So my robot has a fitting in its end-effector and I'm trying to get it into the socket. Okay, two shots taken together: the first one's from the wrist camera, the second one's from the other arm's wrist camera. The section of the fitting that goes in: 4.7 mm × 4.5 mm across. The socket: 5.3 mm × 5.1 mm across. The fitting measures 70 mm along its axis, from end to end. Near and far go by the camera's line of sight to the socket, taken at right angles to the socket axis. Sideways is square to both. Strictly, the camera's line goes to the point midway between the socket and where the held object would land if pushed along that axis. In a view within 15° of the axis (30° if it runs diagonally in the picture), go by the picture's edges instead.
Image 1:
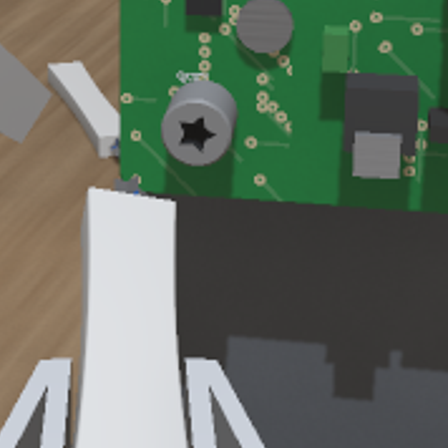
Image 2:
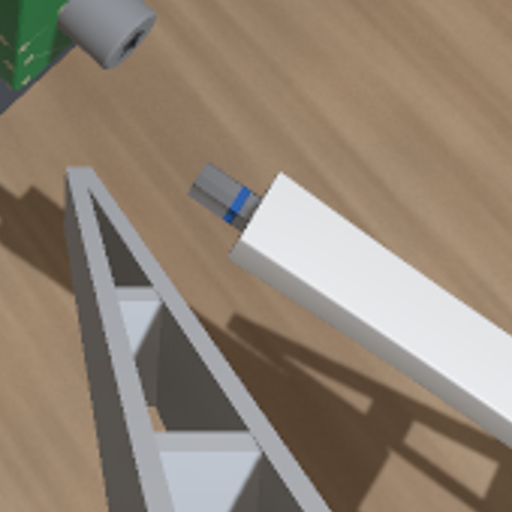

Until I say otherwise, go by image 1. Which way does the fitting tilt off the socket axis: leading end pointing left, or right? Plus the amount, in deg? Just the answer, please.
10 deg left
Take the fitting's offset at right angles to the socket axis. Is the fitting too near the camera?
No
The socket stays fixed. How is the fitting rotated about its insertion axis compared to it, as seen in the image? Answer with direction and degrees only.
clockwise 10 degrees
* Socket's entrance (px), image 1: (195, 134)
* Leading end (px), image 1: (128, 191)
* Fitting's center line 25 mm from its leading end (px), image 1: (128, 288)
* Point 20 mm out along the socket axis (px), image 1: (174, 193)
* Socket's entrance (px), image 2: (132, 42)
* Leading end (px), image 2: (198, 176)
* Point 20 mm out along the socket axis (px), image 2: (261, 158)
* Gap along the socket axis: 16.2 mm
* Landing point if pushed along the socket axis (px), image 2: (95, 81)
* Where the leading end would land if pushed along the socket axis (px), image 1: (148, 143)
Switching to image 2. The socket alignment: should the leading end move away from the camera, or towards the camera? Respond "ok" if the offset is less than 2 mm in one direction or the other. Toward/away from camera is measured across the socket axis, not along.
ok
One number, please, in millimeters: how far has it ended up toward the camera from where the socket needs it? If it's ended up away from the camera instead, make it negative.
+0.8 mm
